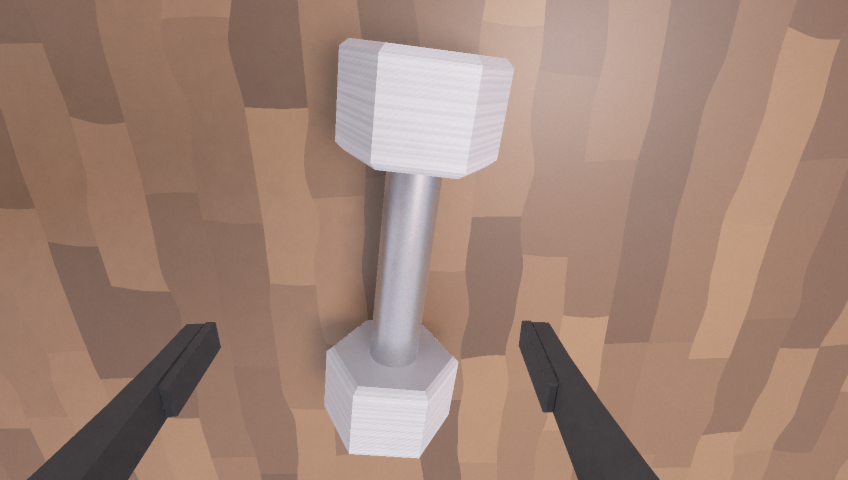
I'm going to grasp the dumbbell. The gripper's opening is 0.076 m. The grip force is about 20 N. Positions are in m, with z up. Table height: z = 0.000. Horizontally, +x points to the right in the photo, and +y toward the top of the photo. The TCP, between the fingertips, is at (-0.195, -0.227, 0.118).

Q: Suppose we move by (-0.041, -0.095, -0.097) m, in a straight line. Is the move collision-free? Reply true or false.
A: false

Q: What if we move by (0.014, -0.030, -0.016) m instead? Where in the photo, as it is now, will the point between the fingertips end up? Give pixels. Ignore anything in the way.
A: (425, 379)

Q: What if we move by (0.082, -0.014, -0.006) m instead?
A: (664, 358)
